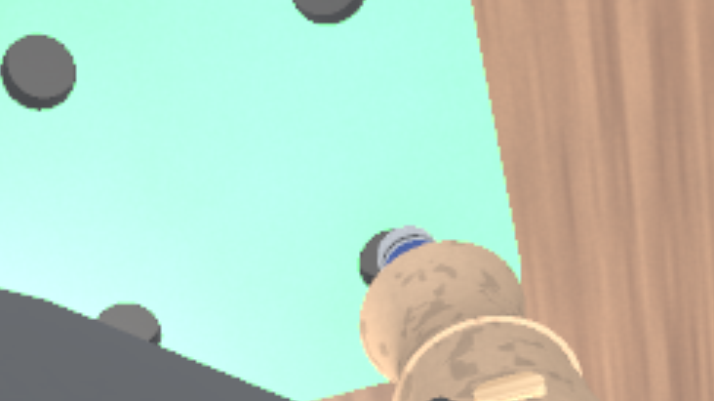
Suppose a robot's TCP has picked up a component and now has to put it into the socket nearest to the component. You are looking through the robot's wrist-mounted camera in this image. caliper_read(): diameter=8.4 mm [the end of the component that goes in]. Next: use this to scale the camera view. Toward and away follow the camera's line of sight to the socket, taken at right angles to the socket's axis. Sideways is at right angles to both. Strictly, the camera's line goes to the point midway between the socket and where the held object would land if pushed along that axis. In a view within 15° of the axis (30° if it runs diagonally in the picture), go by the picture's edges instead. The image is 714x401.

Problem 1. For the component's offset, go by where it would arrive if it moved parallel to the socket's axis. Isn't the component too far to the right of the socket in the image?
Yes
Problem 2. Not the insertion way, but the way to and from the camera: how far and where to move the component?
0.8 mm farther from the camera
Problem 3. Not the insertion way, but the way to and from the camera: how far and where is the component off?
0.8 mm too close to the camera
